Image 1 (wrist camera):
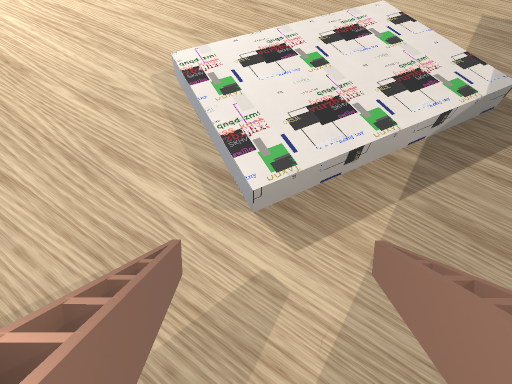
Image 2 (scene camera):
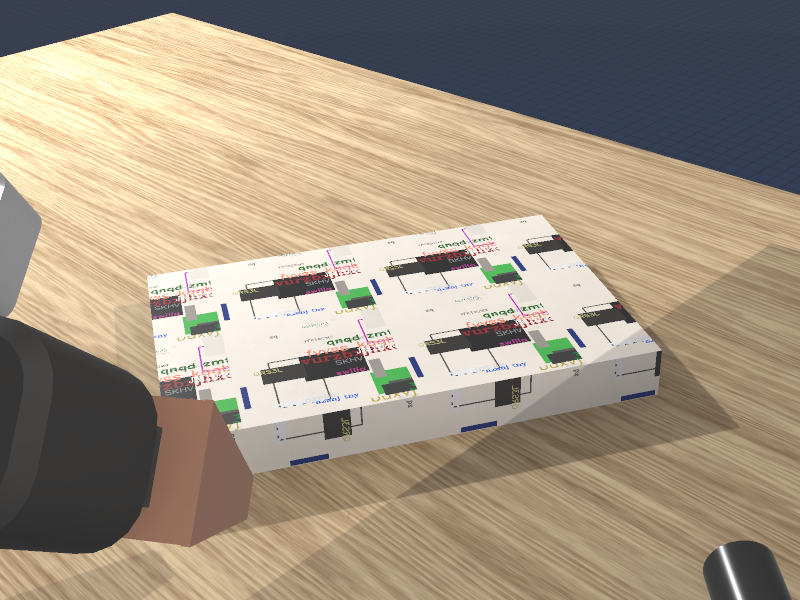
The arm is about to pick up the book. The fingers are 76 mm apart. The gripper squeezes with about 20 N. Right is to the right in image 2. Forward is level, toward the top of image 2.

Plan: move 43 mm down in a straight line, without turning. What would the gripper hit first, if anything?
The table
